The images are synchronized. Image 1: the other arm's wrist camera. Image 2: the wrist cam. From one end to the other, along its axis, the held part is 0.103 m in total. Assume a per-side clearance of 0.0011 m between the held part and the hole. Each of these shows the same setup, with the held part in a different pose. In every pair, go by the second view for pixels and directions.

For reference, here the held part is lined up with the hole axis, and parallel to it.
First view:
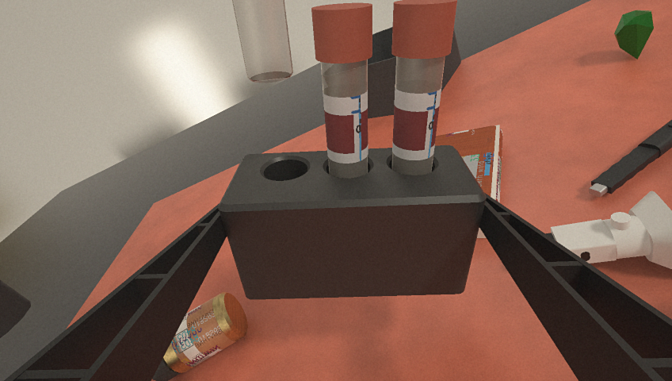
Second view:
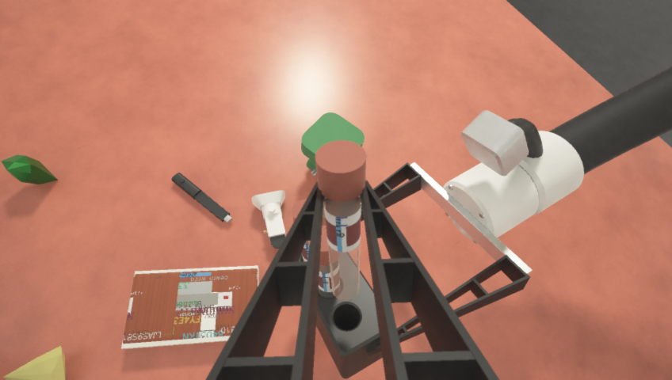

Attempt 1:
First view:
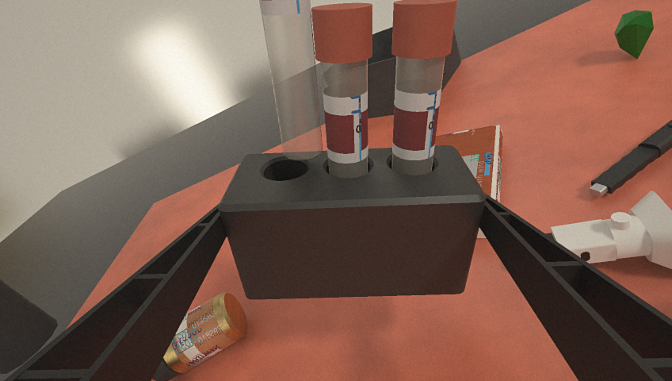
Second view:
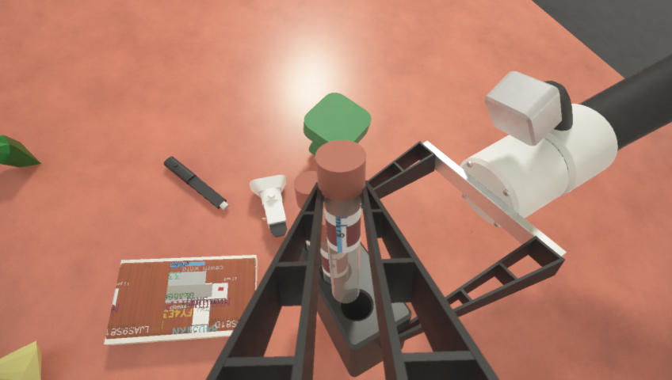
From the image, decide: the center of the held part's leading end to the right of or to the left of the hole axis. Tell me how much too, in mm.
6 mm left
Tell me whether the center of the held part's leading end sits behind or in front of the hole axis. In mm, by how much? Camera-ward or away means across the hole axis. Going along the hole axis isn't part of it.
6 mm behind
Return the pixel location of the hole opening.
[356, 304]
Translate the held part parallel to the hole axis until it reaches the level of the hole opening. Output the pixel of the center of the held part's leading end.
[345, 295]
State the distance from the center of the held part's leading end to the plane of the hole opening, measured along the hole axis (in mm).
5

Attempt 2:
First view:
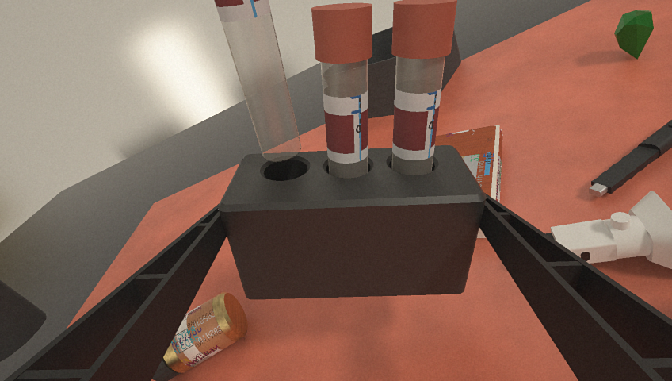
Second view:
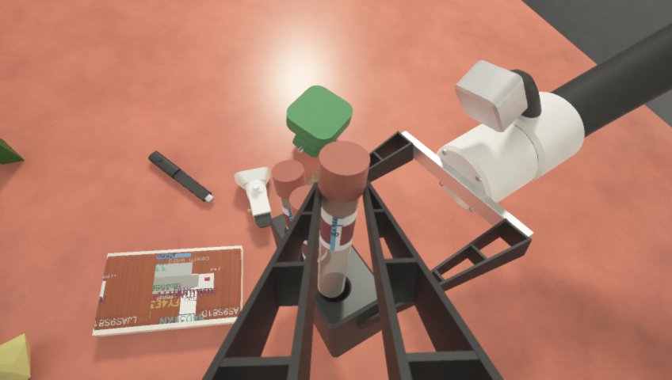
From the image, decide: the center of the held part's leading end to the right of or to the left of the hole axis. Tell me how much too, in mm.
2 mm left
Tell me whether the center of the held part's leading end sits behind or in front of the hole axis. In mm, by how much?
2 mm in front
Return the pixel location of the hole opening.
[334, 287]
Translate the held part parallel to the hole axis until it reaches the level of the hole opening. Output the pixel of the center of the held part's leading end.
[331, 290]
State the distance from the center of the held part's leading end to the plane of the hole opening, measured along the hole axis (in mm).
6

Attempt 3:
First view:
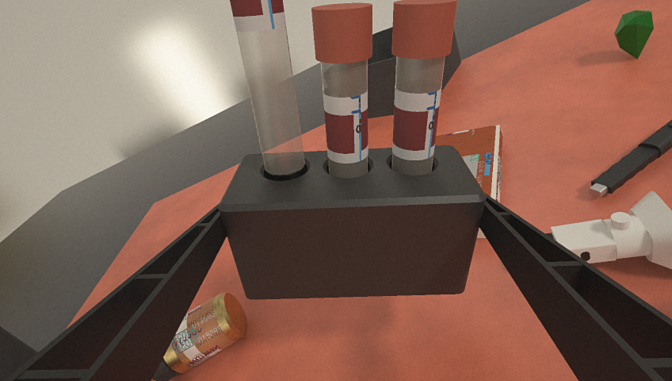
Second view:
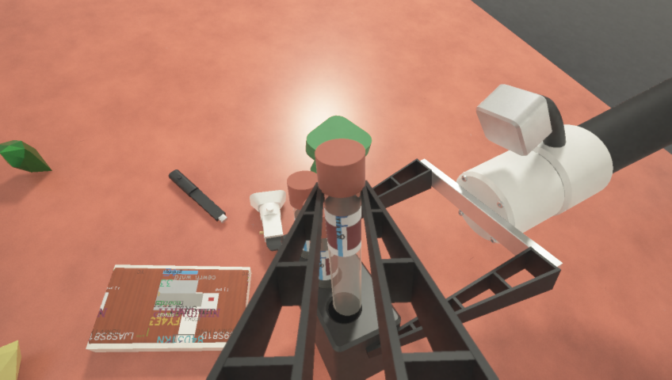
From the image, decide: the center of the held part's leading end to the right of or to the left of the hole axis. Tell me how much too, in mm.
2 mm right
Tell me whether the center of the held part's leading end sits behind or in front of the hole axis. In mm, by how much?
2 mm behind
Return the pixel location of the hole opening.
[344, 307]
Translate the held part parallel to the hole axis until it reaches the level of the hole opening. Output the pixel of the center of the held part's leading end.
[347, 305]
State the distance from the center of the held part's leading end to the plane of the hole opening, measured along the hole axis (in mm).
1

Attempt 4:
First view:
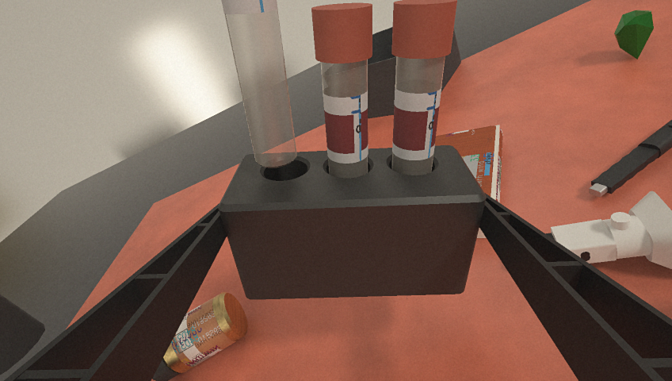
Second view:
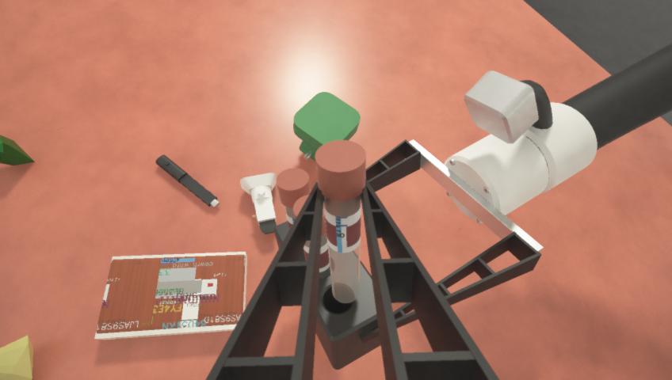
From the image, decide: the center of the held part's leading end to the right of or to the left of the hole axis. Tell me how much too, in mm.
5 mm right
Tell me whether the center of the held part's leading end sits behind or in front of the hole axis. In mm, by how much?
0 mm
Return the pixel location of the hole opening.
[337, 298]
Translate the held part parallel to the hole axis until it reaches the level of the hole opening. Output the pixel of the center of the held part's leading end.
[346, 296]
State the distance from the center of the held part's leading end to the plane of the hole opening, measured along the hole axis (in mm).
7

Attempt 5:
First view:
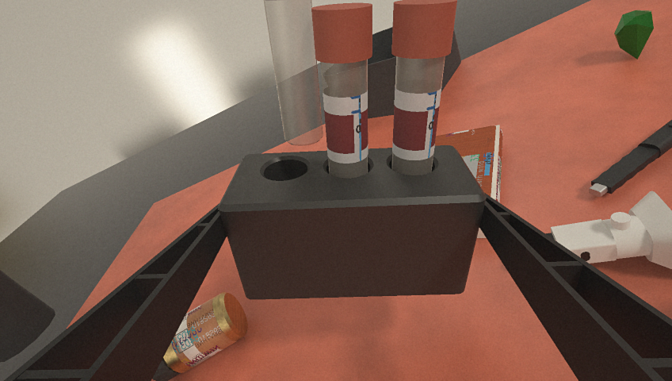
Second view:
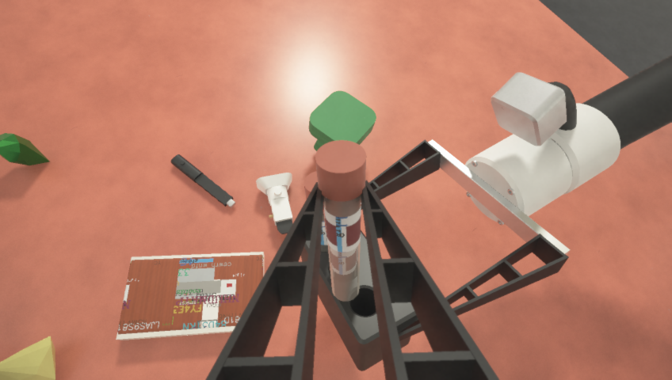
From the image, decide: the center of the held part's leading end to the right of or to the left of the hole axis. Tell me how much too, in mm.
11 mm left
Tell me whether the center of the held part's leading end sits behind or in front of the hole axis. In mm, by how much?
2 mm behind
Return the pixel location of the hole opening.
[364, 300]
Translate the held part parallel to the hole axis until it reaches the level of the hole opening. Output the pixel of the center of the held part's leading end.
[345, 296]
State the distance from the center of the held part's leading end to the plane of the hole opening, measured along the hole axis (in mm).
9
